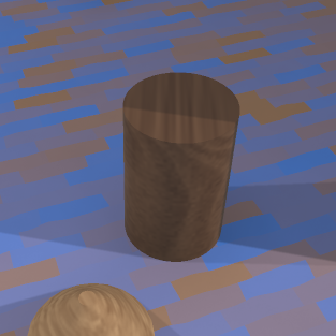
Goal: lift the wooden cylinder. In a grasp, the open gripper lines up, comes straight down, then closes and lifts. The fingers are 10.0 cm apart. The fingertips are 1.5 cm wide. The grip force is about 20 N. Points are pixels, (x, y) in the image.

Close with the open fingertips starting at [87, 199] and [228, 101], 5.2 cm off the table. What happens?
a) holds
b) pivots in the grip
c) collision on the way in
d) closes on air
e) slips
a
